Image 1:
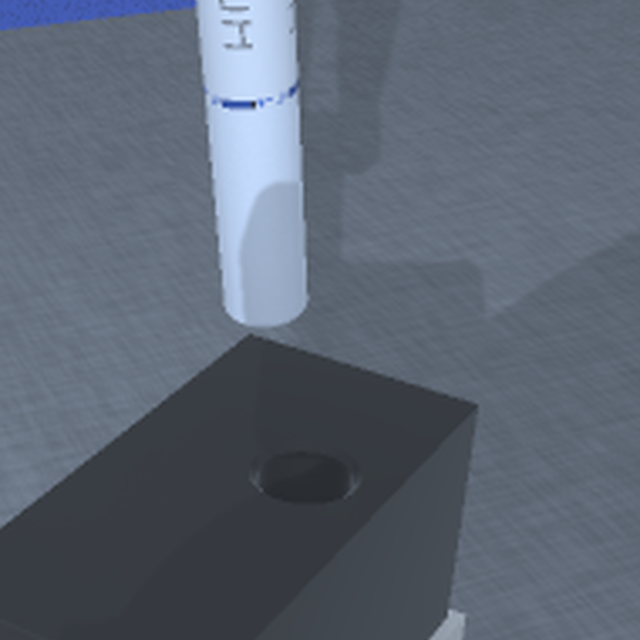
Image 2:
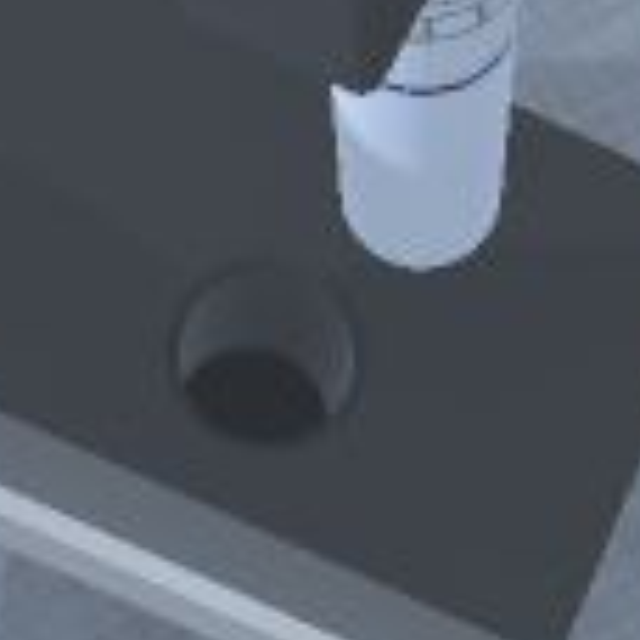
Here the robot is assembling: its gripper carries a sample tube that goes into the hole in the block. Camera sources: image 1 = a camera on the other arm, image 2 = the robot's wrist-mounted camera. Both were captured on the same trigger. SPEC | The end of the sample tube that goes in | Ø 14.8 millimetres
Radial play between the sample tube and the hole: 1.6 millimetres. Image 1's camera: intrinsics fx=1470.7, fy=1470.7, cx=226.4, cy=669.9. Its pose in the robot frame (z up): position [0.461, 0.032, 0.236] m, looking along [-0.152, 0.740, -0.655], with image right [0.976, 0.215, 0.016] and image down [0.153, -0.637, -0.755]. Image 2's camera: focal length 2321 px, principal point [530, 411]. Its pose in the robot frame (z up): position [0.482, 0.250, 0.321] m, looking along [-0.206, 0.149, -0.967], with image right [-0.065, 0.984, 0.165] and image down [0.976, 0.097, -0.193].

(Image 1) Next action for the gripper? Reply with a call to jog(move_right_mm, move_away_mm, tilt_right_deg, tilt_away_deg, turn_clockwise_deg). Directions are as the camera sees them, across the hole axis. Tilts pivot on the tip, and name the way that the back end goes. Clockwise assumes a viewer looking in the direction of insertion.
jog(8.5, -13.5, 5, 6, 0)
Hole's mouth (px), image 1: [305, 472]
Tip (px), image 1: [266, 306]
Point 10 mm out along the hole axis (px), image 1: [308, 425]
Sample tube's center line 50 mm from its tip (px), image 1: [247, 27]
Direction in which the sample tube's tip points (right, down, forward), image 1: [0.08, 0.68, 0.73]
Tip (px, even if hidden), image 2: [420, 196]
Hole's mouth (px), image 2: [267, 354]
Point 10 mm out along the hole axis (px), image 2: [273, 331]
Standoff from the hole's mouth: 26 mm
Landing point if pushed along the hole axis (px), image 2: [391, 266]
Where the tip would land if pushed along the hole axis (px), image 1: [261, 430]
